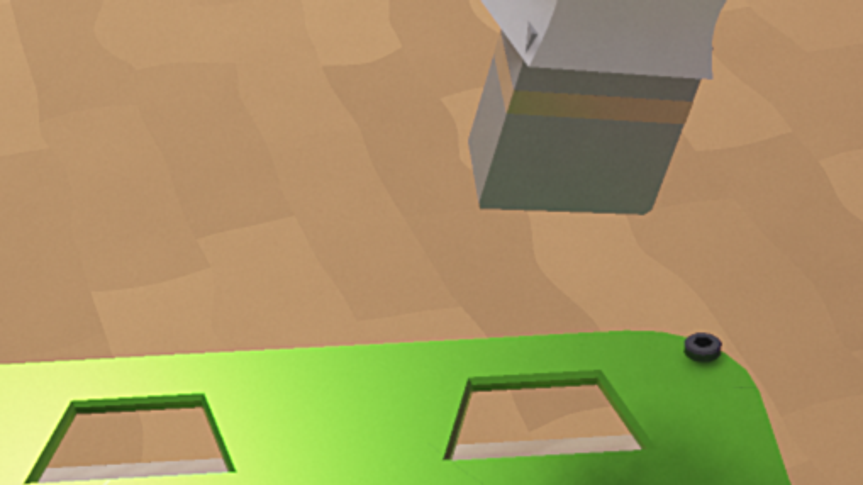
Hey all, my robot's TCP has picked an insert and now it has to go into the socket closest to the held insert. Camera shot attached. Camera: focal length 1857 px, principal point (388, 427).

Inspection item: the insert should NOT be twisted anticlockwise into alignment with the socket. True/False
True

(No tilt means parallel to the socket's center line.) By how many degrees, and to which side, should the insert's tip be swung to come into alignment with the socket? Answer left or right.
15.5 degrees, right

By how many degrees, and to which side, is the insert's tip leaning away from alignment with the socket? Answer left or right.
15.5 degrees, left

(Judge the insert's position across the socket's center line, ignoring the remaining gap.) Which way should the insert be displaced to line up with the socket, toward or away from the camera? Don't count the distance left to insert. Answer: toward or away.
toward

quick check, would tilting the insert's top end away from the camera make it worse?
yes

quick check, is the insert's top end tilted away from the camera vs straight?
yes

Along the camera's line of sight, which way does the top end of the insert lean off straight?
Away from the camera
